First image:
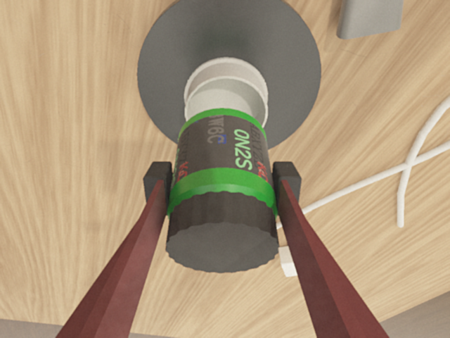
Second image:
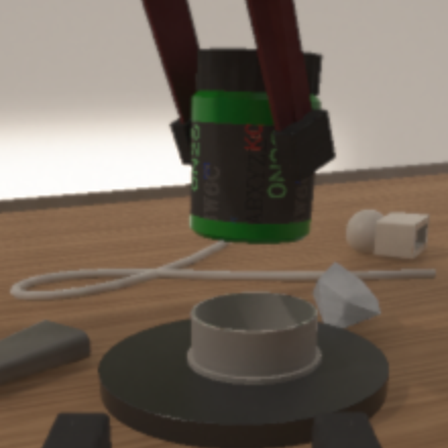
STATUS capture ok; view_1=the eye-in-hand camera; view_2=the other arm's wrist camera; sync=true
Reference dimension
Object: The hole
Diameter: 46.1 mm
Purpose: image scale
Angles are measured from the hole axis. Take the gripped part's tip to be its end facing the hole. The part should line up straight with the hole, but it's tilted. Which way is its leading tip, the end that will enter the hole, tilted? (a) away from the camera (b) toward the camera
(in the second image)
b
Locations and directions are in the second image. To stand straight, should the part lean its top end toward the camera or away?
toward
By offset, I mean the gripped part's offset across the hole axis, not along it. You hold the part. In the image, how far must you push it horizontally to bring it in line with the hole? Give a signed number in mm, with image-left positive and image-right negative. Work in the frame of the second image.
-2 mm
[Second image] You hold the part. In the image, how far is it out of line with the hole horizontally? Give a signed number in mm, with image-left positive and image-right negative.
+2 mm
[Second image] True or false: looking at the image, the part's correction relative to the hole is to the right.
True
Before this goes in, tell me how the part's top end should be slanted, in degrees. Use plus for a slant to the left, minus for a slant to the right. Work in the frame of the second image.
+3°
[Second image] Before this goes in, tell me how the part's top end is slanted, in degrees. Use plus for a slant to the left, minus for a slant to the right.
-3°
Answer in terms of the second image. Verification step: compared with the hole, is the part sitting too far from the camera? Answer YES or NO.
NO
